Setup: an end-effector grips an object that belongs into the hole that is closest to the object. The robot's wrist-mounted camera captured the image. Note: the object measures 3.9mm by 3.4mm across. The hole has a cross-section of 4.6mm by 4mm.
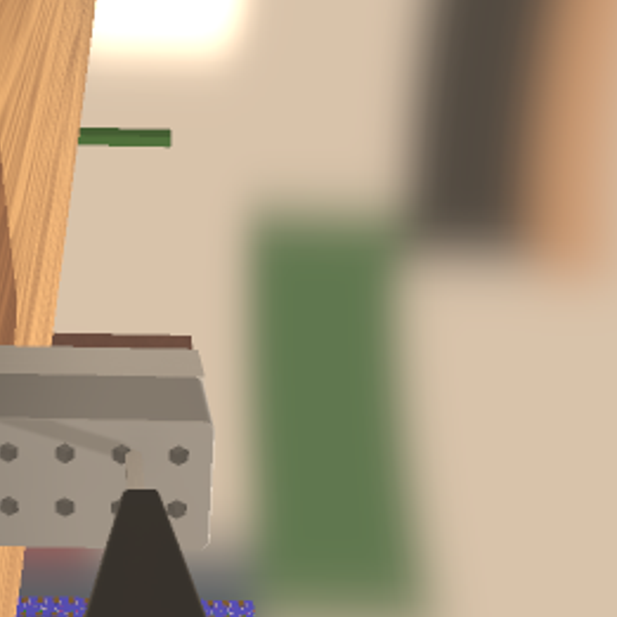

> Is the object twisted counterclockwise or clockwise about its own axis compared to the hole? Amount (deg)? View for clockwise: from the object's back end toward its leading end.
Can't tell exactly from this view: probably between 12° clockwise and 20° counterclockwise. I'd look again from closer, or from another side.
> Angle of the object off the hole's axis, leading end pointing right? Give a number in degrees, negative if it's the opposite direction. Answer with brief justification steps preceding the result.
Leading end at [133, 457]
10 mm back along its center line: [135, 486]
If it were straight, that would be at [133, 486]
The difference has a component of 1.5 px right
At about 5.3 px/mm, that's 1.5 / 5.3 = 0.3 mm
Its back end leans asin(0.3 / 10) = 2° that way, so its leading end points left
Answer: -2
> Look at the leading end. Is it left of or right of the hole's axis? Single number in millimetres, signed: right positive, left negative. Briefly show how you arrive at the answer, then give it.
Leading end at [133, 457], hole at [121, 454]
Gap along the axis ≈ 1.2 mm
Pushed straight in, it lands at [133, 454]
Its miss has a component of 11.7 px right
Scale that way ≈ 4.88 px/mm
Offset = 11.7 / 4.88 = 2.4 mm
Answer: 2.4
